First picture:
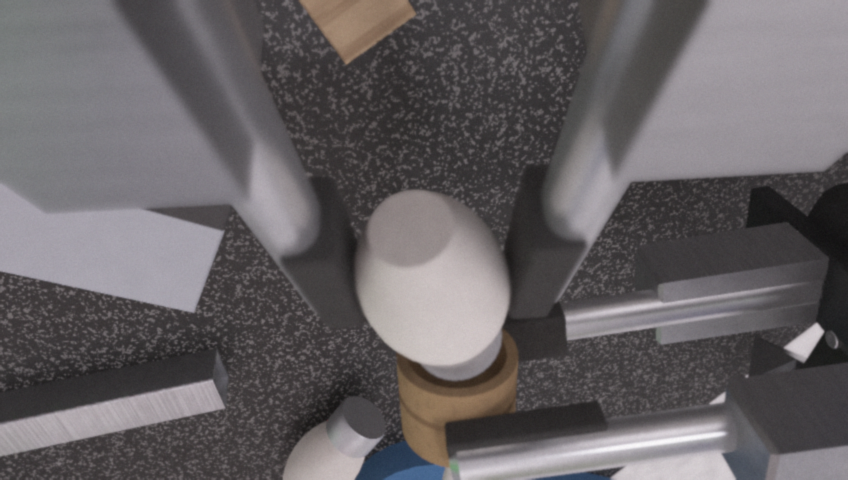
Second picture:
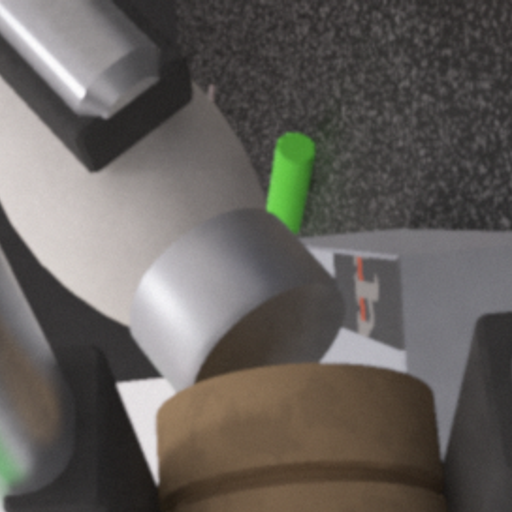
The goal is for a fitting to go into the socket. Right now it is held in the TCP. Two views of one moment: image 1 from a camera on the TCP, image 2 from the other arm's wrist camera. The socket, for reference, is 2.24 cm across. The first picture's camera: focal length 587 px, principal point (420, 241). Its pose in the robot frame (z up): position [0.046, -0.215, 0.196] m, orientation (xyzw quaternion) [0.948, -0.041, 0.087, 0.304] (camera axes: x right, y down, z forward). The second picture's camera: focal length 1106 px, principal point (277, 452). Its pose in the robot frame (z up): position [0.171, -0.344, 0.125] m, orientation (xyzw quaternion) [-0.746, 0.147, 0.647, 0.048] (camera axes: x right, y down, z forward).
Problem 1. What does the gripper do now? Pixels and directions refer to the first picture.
Swing the fitting's back end 7 degrees right and 32 degrees to the far side, pivoting on its tip. Move the fitting 2 mm to the far side. Then slide it straight in.
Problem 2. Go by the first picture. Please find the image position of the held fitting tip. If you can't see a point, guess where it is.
(456, 336)
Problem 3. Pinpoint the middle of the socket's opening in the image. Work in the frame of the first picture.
(456, 352)
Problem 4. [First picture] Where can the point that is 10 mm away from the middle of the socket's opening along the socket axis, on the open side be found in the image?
(456, 317)
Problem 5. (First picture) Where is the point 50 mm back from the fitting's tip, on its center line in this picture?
(410, 229)
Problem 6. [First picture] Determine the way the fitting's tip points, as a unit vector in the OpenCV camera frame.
[0.18, 0.45, 0.88]
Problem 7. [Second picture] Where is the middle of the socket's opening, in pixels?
(294, 412)
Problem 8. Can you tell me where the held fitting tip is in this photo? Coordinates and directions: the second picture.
(270, 354)
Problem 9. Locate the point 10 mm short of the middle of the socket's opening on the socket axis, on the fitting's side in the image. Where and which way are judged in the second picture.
(287, 318)
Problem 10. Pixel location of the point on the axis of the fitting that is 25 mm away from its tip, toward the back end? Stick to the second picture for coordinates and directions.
(140, 198)
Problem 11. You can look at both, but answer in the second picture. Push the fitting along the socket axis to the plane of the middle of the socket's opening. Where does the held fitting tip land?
(274, 414)
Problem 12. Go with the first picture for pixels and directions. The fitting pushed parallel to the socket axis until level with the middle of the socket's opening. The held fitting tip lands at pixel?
(456, 358)
